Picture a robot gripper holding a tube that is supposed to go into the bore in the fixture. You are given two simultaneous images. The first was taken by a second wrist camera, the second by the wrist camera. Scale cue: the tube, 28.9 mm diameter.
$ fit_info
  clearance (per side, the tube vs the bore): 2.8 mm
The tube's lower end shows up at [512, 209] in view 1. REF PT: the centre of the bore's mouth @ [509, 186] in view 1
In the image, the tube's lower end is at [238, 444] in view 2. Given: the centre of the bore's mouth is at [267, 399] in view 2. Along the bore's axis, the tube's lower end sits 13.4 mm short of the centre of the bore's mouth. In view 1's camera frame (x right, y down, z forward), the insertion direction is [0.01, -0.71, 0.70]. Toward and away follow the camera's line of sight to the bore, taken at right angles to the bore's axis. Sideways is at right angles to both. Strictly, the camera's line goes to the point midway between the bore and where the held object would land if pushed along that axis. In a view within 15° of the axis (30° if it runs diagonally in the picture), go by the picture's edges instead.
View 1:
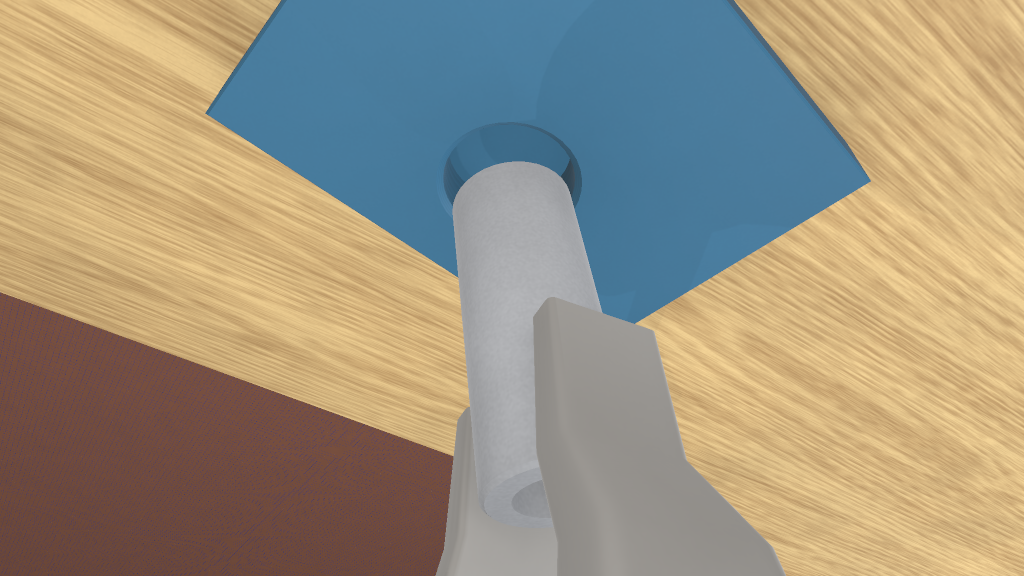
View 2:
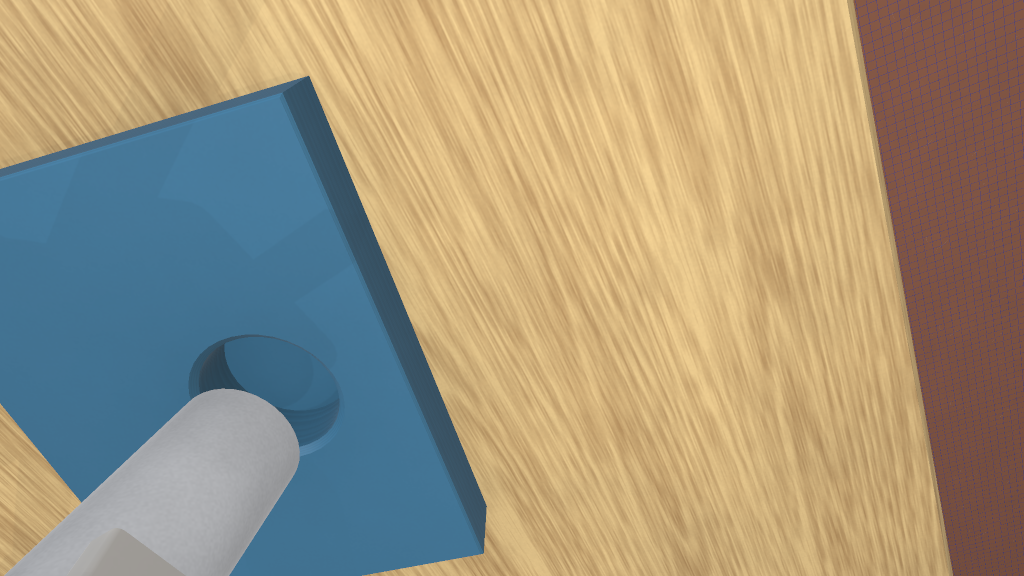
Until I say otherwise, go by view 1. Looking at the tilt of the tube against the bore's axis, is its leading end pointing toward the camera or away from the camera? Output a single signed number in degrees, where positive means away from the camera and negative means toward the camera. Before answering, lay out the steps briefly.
Leading end at [512, 209]
30 mm back along its center line: [529, 304]
If it were straight, that would be at [510, 298]
The difference has a component of 6.5 px away from the camera
At about 3.25 px/mm, that's 6.5 / 3.25 = 2.0 mm
Its tail end leans asin(2.0 / 30) = 4° that way, so its leading end points toward the camera
Answer: -4
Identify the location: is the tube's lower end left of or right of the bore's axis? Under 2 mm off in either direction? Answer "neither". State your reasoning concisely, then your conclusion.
Leading end at [512, 209], bore at [509, 186]
Gap along the axis ≈ 13.4 mm
Pushed straight in, it lands at [512, 176]
Its miss has a component of 3.5 px right
Scale that way ≈ 3.86 px/mm
Offset = 3.5 / 3.86 = 0.9 mm
Answer: neither
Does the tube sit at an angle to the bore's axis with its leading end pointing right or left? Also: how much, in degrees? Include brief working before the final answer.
Leading end at [512, 209]
30 mm back along its center line: [529, 304]
If it were straight, that would be at [510, 298]
The difference has a component of 18.6 px right
At about 4.73 px/mm, that's 18.6 / 4.73 = 3.9 mm
Its tail end leans asin(3.9 / 30) = 7° that way, so its leading end points left
Answer: 7 deg left
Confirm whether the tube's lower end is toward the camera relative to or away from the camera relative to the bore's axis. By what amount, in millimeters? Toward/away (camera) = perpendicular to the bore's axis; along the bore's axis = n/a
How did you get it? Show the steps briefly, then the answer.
View 1: leading end at [512, 209], bore at [509, 186]
View 2: leading end at [238, 444], bore at [267, 399]
Let g be the gap along the axis, d the offset away from view 1's camera, and s the offset to the right in view 1
s ≈ 0.9 mm
In view 1 it looks 5.4 mm out along the axis: 0.59 g + 0.8 d = 5.4
In view 2 it looks 11.4 mm out along the axis: 0.68 g - 0.73 d = 11.4
Solving: g = 13.4 mm, d = -3.1 mm
Answer: 3.1 mm toward
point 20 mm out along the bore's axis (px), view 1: [507, 236]
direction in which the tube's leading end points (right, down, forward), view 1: [-0.12, -0.76, 0.64]
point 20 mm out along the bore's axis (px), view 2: [235, 457]
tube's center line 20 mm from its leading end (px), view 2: [189, 502]
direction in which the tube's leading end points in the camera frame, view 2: [0.09, -0.36, 0.93]
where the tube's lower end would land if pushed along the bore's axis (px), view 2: [259, 406]
